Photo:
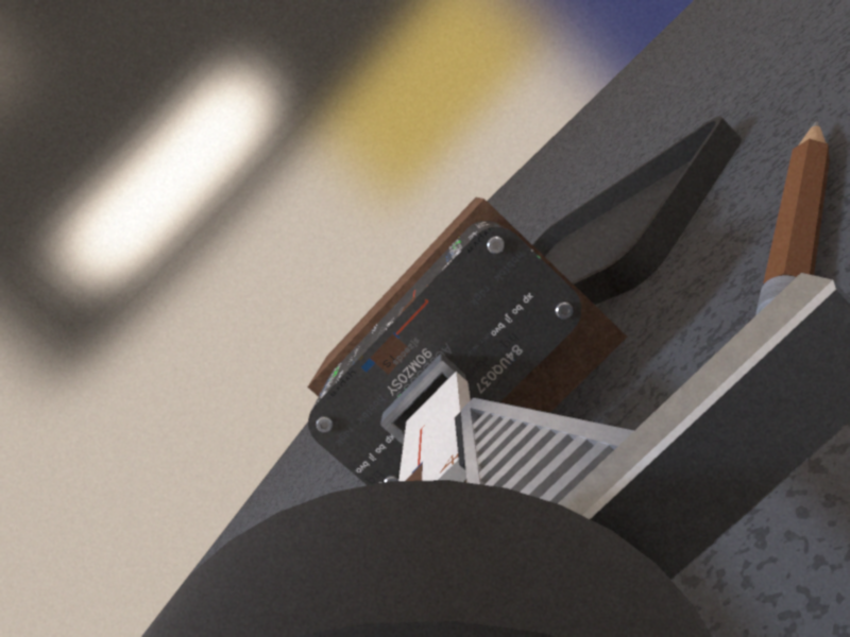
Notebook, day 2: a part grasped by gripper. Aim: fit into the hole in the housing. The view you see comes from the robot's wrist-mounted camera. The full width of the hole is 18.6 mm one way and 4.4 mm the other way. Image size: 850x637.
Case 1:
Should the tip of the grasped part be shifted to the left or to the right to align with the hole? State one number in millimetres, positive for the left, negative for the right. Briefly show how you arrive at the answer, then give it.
Tip at x=436, y=401, hole at x=423, y=404
Gap along the axis ≈ 3.0 mm
Pushed straight in, it lands at x=436, y=398
Its miss has a component of 13.3 px to the right
Scale that way ≈ 3.9 px/mm
Offset = 13.3 / 3.9 = 3.4 mm
Answer: 3.4
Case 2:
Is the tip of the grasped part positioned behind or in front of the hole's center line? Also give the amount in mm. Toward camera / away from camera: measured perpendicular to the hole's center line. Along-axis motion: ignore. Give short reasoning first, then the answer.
Tip at x=436, y=401, hole at x=423, y=404
Gap along the axis ≈ 3.0 mm
Pushed straight in, it lands at x=436, y=398
Its miss has a component of 6.3 px toward the viewer
Scale that way ≈ 3.73 px/mm
Offset = 6.3 / 3.73 = 1.7 mm
Answer: in front, 1.7 mm
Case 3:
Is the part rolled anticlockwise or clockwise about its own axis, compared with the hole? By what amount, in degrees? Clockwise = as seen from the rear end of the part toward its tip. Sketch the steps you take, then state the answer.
Across its tip, its midline runs from x=431, y=396 to x=442, y=406
Matched to the hole, that would run from x=431, y=396 to x=442, y=406
So it's rolled about 0°
Answer: 0°
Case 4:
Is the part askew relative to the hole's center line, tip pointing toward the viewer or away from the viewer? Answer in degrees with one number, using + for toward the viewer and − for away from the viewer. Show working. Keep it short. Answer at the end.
If it were straight, the part would be seen about 18° from end-on
It's seen about 19° from end-on
Its rear end leans 19 - 18 = 1° away from the viewer, so its tip points toward the viewer
Answer: 1
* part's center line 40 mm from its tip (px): x=436, y=468
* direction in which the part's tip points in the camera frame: [0.02, -0.20, 0.98]
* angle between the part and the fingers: 1°
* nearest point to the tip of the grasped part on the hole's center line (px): x=423, y=408
